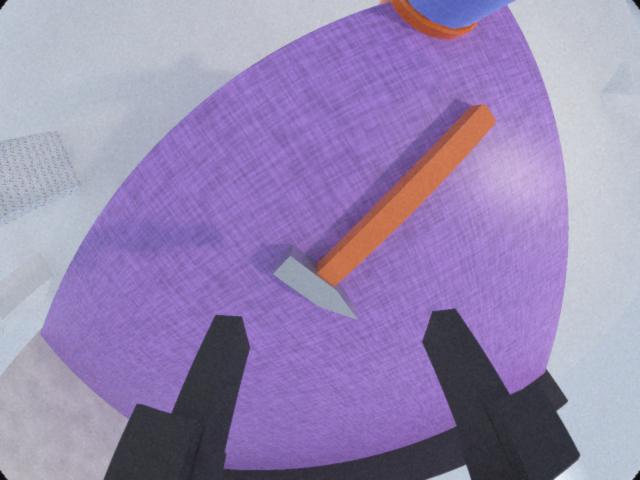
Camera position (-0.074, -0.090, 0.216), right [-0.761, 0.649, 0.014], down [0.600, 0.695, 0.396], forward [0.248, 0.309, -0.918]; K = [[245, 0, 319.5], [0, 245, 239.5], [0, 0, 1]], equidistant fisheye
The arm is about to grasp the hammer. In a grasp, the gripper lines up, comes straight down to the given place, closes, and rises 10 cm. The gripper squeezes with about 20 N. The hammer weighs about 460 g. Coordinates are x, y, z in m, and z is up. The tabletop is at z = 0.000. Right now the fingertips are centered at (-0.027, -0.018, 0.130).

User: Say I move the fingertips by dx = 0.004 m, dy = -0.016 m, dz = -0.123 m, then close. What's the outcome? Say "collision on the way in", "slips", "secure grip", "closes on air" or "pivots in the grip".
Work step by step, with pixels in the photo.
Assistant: Open fingertips: (264, 226) and (363, 225)
Their height above the table: 0.008 m
Way in: a finger hits the hammer at (366, 240).
Answer: collision on the way in
